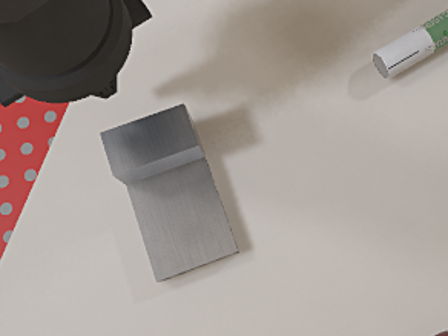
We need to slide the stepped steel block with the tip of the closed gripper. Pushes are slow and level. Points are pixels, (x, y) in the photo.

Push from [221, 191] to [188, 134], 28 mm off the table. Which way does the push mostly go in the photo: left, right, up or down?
up

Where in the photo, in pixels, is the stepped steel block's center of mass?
[166, 175]

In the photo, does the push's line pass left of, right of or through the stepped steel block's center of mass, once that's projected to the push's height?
Right of it

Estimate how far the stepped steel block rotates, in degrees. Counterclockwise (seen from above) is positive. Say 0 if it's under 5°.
21
